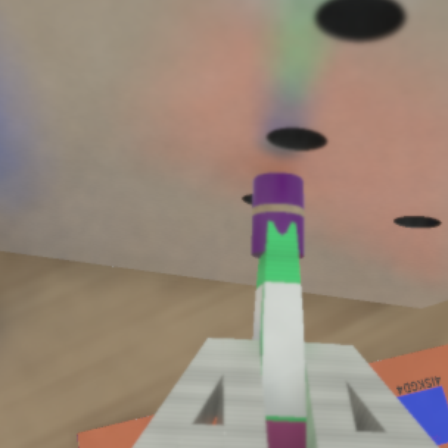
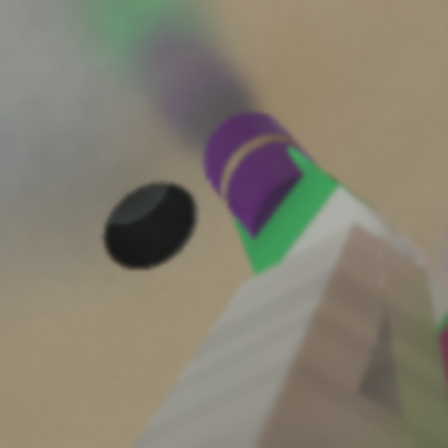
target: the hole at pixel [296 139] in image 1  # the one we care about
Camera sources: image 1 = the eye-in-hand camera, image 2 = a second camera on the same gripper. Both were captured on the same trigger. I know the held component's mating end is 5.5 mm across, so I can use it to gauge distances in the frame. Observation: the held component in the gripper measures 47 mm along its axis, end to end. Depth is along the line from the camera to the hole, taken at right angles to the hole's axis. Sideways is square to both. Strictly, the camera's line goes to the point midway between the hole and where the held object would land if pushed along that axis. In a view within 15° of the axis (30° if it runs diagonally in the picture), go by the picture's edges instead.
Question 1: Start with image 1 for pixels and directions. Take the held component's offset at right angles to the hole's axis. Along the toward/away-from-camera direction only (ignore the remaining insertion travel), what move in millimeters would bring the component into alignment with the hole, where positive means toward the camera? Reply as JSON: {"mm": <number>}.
{"mm": 7.2}

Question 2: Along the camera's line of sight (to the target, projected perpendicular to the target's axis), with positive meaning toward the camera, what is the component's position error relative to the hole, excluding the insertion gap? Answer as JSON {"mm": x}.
{"mm": -7.2}

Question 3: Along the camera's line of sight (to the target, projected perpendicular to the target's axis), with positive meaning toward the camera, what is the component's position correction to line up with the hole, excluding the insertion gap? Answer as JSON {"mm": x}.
{"mm": 7.2}

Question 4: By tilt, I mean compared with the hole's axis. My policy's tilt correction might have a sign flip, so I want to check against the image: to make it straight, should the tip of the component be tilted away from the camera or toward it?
The tip should be tilted away from the camera.

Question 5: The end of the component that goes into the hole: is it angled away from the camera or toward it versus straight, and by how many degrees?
Toward the camera, 3°

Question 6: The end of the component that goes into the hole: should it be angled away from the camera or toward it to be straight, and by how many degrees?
Away from the camera, 3°

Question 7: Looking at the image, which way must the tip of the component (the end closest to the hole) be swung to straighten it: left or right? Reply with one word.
right

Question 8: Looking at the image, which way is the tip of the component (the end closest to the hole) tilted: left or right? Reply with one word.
left

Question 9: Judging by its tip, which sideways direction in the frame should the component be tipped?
Right

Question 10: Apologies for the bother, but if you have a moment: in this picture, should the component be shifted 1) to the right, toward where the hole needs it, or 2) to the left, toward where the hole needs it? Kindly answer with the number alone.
1

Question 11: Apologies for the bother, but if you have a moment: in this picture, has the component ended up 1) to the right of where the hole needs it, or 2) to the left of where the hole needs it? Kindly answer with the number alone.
2
